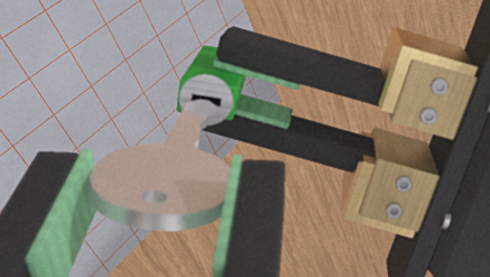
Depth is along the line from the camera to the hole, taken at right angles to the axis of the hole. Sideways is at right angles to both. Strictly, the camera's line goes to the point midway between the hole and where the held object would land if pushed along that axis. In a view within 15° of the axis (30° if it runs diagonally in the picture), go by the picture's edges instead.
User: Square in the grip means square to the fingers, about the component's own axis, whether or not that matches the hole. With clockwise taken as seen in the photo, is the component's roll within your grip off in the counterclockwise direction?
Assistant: No

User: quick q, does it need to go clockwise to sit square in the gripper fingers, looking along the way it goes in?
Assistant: no
